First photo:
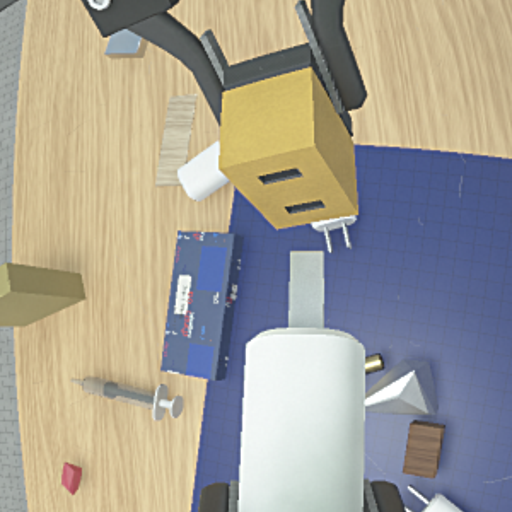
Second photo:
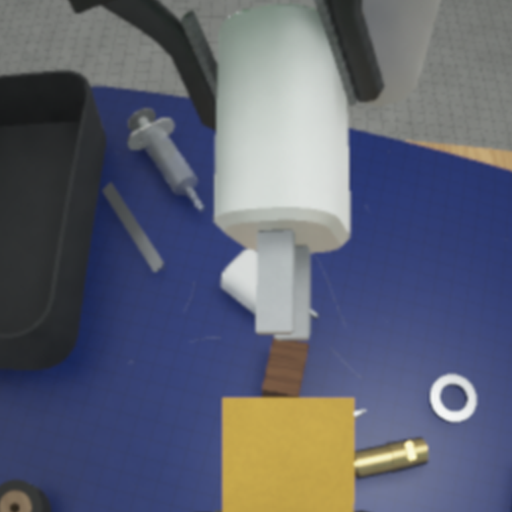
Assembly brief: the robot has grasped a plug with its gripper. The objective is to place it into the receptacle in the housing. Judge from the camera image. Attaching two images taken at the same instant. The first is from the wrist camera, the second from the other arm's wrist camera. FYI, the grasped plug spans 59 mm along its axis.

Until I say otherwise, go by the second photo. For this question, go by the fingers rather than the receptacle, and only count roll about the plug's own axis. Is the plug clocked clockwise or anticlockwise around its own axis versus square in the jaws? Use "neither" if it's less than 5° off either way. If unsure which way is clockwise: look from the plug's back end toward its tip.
Anticlockwise

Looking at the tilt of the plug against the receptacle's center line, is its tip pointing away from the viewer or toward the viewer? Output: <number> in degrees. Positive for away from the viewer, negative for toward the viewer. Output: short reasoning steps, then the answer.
Tip at (284, 337)
50 mm back along its center line: (284, 80)
If it were straight, that would be at (280, 83)
The difference has a component of 3.8 px toward the viewer
At about 2.39 px/mm, that's 3.8 / 2.39 = 1.6 mm
Its back end leans asin(1.6 / 50) = 2° that way, so its tip points away from the viewer
So: 2

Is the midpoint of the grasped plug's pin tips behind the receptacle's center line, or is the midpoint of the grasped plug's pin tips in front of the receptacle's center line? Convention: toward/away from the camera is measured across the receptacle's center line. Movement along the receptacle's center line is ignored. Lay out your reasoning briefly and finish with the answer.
The second photo: tip at (284, 337), receptacle at (282, 399)
The first photo: tip at (308, 265), receptacle at (293, 192)
Let g be the gap along the axis, d the offset away from the second photo's camera, and s the offset to the right in the second photo
s ≈ 0.3 mm
In the second photo it looks 11.0 mm out along the axis: 1.0 g - 0.02 d = 11.0
In the first photo it looks 15.0 mm out along the axis: 0.86 g + 0.49 d + 0.16 s = 15.0
Solving: g = 11.2 mm, d = 10.8 mm
So: Behind

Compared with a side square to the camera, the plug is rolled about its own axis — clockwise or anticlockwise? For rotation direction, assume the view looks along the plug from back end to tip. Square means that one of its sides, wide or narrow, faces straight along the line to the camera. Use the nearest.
Clockwise

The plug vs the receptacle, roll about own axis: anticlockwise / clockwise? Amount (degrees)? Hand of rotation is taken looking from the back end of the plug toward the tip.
18° clockwise

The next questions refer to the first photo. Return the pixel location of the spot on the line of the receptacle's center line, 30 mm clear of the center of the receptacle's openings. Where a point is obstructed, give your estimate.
(294, 339)

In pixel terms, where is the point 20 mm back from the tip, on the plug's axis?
(306, 359)

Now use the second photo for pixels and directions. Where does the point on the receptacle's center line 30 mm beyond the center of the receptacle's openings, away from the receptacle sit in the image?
(281, 218)

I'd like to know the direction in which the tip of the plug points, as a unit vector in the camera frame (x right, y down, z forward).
[-0.02, 1.00, 0.00]

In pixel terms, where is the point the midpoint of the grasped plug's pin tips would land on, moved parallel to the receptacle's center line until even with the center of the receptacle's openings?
(284, 400)

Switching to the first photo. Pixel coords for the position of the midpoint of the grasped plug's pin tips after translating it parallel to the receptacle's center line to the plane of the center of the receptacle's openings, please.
(307, 217)

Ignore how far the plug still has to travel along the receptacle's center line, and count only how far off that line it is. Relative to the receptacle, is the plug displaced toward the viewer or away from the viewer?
Away from the viewer

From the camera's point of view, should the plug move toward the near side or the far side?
Toward the near side.
